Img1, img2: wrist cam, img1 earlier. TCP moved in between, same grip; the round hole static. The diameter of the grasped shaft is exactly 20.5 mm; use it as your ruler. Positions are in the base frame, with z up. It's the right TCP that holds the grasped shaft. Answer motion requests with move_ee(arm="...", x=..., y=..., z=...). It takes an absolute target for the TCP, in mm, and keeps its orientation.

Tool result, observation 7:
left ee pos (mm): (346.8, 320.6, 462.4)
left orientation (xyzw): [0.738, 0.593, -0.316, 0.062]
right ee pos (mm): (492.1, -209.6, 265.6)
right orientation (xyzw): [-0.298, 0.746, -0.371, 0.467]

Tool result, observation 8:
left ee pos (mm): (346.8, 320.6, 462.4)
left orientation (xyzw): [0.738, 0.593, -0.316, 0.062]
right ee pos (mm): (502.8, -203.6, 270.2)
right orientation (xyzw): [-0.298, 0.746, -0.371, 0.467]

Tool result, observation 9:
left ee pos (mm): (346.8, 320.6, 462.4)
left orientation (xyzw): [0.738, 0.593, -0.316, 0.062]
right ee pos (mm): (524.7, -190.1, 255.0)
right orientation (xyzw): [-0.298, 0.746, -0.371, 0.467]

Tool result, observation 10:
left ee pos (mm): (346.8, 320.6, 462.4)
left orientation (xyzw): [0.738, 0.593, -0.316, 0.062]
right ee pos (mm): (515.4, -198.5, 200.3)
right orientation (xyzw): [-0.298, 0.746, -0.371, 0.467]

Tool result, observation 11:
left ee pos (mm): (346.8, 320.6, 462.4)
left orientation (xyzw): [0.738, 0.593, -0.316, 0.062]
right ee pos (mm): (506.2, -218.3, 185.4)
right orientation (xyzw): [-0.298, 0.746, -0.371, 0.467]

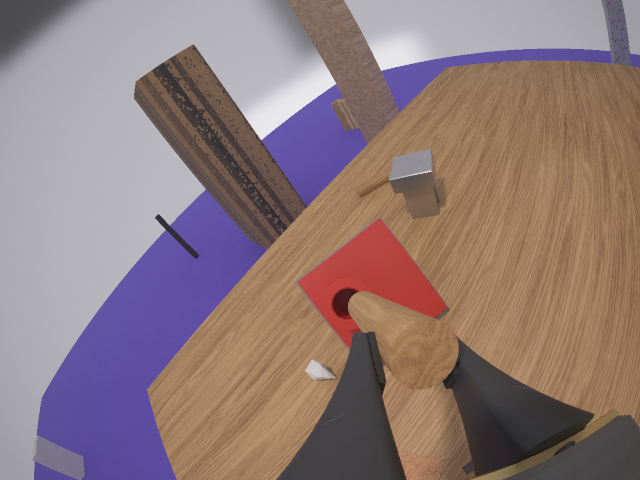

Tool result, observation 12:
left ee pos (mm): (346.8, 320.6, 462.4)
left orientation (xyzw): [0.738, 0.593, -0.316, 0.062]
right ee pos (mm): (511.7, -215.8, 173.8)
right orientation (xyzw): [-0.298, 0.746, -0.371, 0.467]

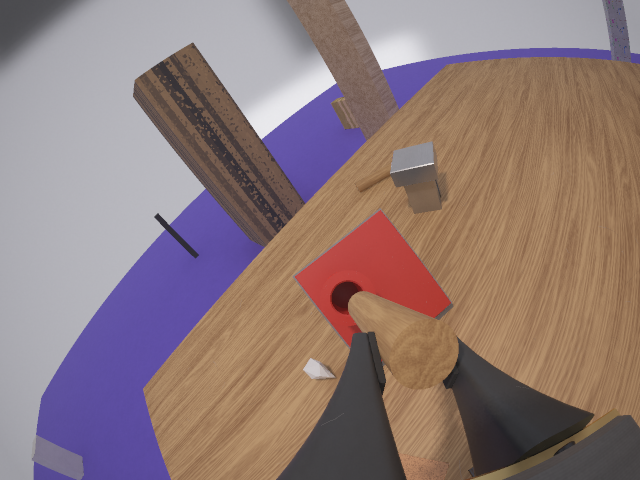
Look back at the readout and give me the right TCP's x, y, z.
(511.7, -215.8, 173.8)

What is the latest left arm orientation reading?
[0.738, 0.593, -0.316, 0.062]
